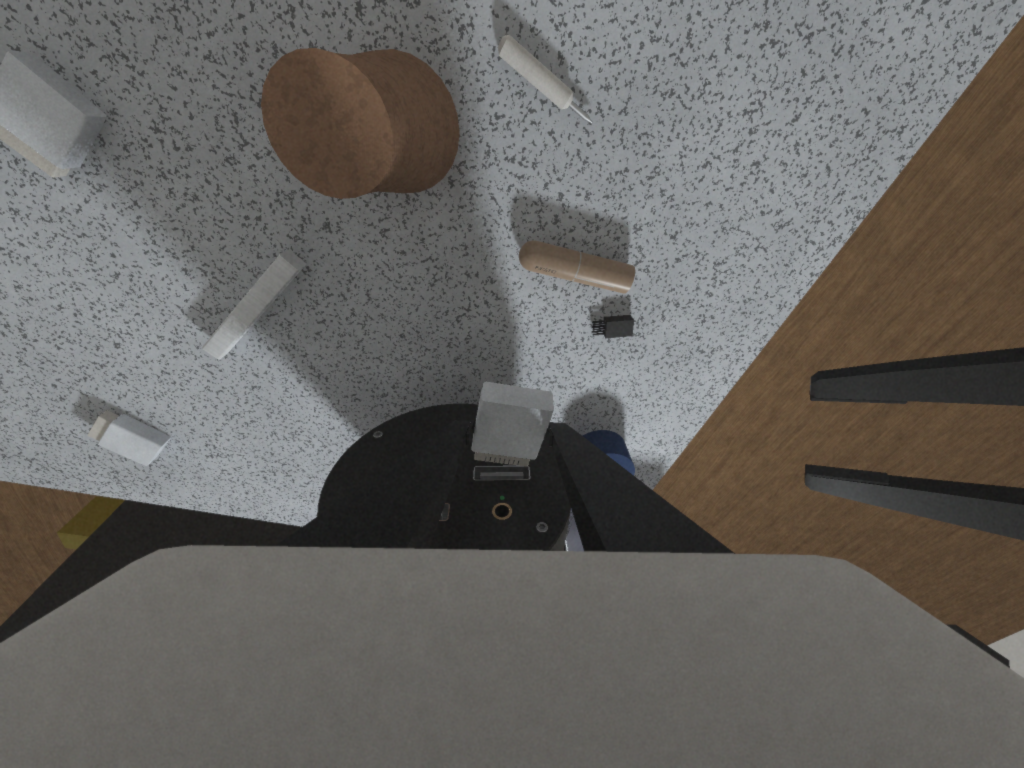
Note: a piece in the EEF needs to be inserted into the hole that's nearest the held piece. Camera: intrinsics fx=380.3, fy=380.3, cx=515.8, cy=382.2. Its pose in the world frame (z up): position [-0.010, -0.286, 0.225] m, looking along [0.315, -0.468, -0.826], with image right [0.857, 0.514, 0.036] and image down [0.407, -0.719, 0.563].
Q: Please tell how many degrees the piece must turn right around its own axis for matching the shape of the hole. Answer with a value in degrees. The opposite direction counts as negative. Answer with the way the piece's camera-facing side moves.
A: 2
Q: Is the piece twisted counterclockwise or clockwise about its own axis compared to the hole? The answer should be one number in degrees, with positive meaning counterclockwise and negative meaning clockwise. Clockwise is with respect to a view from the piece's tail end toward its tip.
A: -2
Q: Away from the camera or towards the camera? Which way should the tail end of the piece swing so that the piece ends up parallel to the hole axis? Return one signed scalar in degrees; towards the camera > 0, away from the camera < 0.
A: -8
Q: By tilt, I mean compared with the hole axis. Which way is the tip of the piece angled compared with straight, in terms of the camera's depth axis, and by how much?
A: Away from the camera, 8°
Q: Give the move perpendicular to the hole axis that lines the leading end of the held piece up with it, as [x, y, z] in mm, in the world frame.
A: [0.1, 0.1, 4.3]
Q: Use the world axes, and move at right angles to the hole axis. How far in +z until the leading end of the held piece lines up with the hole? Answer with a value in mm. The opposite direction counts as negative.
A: 4.3
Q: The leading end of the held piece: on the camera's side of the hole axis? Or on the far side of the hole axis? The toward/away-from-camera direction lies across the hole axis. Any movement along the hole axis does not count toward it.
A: Far side
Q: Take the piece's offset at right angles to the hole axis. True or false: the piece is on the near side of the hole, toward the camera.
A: False
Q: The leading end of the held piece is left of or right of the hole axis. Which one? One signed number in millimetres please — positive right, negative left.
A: -0.2
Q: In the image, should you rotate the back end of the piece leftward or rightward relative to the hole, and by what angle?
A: Leftward, 9°
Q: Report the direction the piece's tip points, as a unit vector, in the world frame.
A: [0.34, -0.93, -0.14]
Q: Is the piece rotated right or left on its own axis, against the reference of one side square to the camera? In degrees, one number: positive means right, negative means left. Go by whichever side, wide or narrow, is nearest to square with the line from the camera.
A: 10
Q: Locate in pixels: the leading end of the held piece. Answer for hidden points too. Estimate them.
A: (501, 456)
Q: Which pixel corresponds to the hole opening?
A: (501, 472)
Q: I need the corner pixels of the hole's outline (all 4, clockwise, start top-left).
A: (474, 466), (528, 466), (529, 479), (474, 479)
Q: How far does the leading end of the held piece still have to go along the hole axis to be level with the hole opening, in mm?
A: 6.2 mm
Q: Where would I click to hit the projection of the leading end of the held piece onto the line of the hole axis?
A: (501, 463)
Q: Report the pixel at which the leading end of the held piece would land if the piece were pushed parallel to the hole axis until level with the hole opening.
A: (501, 466)
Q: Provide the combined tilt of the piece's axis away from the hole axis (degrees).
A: 12°
